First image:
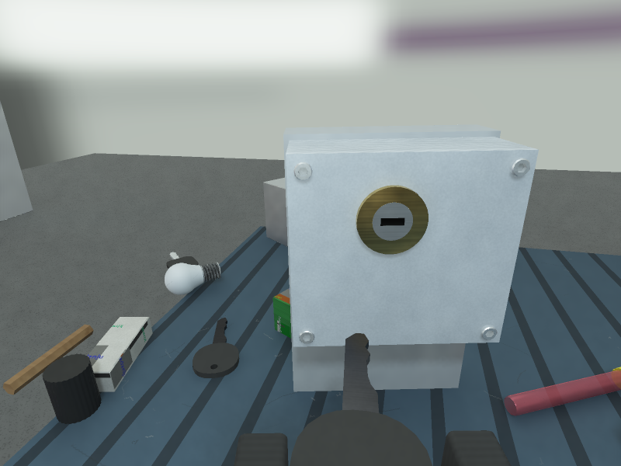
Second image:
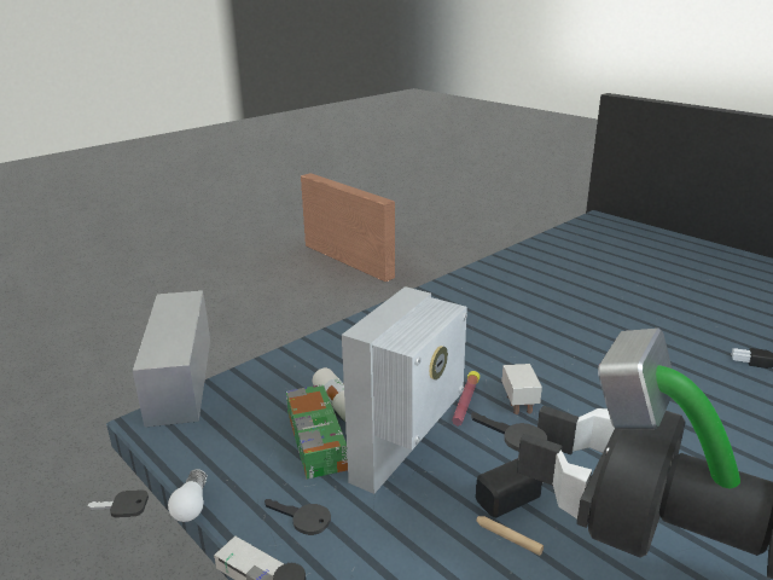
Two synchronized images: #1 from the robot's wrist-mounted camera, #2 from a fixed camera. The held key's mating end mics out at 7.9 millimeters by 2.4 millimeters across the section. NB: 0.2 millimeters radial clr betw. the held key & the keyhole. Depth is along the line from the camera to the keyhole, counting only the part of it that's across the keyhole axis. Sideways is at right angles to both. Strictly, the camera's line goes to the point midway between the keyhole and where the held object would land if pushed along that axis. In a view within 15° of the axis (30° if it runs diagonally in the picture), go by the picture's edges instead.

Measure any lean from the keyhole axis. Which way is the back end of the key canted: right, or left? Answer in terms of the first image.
It's canted left.
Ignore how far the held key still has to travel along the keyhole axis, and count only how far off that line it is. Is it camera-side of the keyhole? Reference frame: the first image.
No.
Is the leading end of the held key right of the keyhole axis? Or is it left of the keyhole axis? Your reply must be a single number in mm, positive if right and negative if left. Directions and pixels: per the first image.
-22.0
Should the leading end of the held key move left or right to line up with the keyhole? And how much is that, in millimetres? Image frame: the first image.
22.0 mm right
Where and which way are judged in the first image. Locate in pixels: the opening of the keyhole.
[392, 221]
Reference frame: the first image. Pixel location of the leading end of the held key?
[359, 336]
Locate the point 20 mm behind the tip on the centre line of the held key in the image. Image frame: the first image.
[360, 389]
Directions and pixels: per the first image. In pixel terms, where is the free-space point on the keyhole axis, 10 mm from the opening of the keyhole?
[399, 232]
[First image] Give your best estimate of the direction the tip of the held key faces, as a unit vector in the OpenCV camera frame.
[0.11, -0.37, 0.92]
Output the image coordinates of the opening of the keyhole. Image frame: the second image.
[440, 363]
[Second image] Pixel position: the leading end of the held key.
[471, 414]
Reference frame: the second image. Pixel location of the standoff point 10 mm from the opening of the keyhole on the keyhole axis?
[452, 367]
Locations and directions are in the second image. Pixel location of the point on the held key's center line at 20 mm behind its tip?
[497, 425]
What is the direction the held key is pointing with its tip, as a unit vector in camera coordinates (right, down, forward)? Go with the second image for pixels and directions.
[-0.78, -0.27, 0.57]
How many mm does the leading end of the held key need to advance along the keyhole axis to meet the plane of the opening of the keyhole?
32.7 mm
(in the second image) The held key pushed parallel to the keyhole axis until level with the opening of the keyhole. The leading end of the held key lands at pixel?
[429, 400]
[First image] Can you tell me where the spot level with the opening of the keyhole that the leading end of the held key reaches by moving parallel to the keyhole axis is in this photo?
[347, 280]
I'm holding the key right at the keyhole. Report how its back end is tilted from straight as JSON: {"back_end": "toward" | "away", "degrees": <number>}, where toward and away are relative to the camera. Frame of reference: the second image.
{"back_end": "toward", "degrees": 6}
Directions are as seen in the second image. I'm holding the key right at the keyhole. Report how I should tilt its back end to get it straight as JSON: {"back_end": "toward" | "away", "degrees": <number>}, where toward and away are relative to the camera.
{"back_end": "away", "degrees": 6}
